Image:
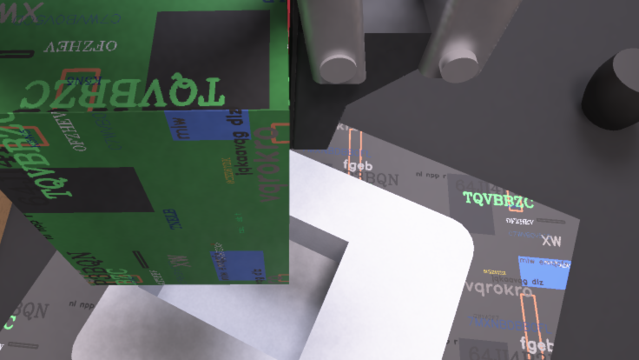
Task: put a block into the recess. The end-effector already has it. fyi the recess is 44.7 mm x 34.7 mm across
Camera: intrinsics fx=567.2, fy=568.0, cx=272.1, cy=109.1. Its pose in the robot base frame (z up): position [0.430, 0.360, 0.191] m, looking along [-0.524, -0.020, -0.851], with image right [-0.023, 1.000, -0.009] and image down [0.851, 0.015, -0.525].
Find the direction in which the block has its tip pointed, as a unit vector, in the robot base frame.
[0.04, 0.02, -1.00]
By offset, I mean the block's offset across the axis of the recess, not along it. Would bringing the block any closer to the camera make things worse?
No
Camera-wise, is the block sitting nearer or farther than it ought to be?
farther
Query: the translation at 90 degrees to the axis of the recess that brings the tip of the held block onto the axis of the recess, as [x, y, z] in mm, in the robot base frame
[2.0, 9.7, 0.0]
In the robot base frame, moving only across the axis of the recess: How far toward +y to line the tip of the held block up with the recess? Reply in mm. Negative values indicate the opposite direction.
9.7
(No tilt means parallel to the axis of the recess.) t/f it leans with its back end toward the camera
false
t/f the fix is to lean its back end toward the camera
true
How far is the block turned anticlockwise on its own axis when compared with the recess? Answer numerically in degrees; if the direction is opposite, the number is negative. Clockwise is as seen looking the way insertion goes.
26
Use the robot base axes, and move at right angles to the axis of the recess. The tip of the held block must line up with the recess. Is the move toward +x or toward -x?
+x
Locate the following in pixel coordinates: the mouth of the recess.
(245, 263)
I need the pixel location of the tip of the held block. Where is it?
(195, 214)
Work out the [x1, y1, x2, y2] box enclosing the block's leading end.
[90, 152, 289, 285]
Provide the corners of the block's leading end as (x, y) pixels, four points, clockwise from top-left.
(114, 154), (287, 152), (289, 284), (90, 285)
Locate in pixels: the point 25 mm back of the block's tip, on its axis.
(177, 159)
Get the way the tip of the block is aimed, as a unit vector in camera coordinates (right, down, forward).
[0.02, 0.56, 0.83]
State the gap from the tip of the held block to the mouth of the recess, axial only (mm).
29.4
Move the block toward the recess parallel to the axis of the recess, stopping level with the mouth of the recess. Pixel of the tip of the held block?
(209, 255)
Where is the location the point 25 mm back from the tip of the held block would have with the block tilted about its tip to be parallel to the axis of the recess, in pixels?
(178, 164)
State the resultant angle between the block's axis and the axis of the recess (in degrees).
3
